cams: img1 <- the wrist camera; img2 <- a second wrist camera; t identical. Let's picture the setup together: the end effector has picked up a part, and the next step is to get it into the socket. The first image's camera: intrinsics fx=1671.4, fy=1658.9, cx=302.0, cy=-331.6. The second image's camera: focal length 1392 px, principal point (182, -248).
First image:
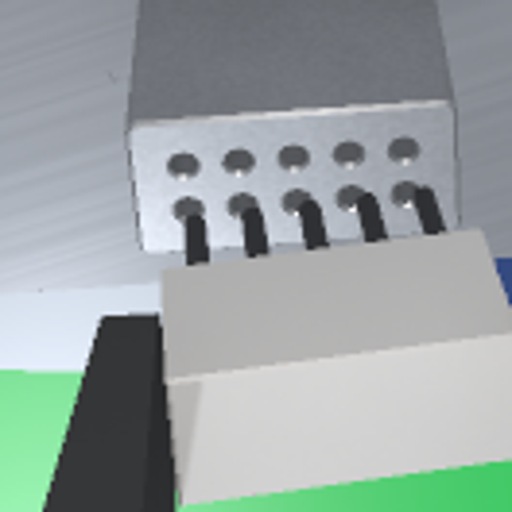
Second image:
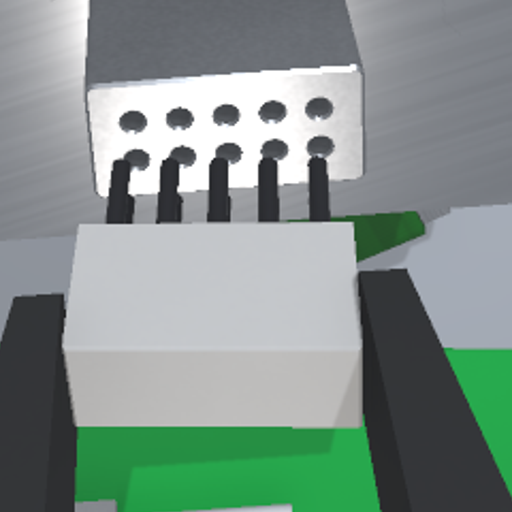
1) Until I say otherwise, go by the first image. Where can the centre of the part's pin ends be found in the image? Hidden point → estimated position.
(311, 234)

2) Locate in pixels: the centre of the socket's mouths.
(295, 180)

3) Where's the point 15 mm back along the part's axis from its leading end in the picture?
(333, 342)

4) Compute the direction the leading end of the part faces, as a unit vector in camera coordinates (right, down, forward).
[-0.11, -0.25, 0.96]

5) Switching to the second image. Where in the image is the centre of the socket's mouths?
(227, 134)

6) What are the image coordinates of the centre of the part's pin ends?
(220, 181)

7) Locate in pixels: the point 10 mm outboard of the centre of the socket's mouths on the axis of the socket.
(233, 195)

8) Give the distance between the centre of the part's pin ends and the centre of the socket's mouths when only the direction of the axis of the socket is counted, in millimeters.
8

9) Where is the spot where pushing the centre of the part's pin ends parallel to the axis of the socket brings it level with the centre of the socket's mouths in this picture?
(216, 136)

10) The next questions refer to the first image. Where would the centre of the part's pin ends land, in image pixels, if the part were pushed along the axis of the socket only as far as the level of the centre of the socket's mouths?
(308, 178)

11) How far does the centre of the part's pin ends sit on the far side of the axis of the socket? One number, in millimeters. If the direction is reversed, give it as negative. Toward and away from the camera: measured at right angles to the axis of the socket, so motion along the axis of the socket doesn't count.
0

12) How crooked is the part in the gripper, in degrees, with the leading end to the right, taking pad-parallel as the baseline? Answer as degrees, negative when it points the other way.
-5

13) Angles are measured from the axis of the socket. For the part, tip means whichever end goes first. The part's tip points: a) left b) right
a

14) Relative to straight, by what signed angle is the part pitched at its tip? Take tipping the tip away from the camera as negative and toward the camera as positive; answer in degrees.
-8°

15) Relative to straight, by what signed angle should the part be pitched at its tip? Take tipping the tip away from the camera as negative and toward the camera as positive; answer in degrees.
+8°
